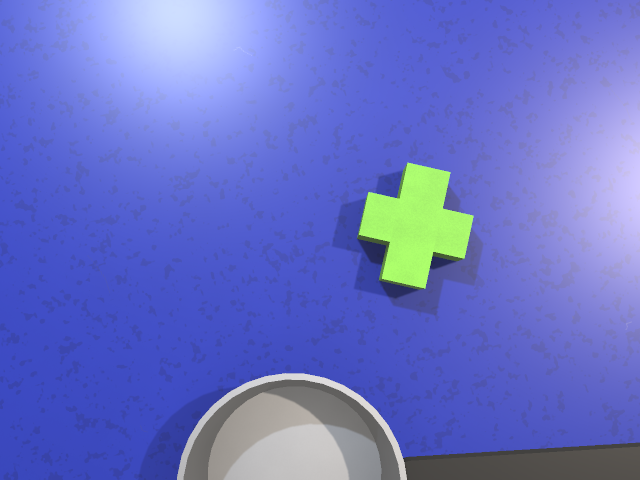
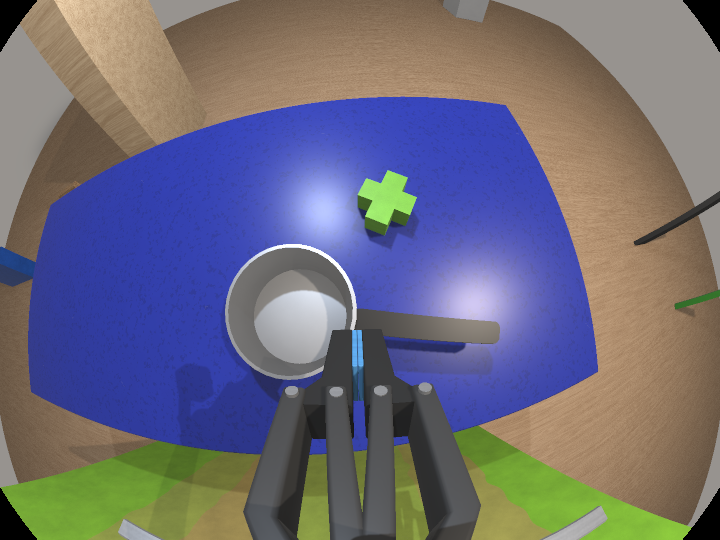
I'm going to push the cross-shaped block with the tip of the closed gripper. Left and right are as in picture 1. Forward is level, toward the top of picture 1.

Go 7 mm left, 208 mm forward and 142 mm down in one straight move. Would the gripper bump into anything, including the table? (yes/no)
yes
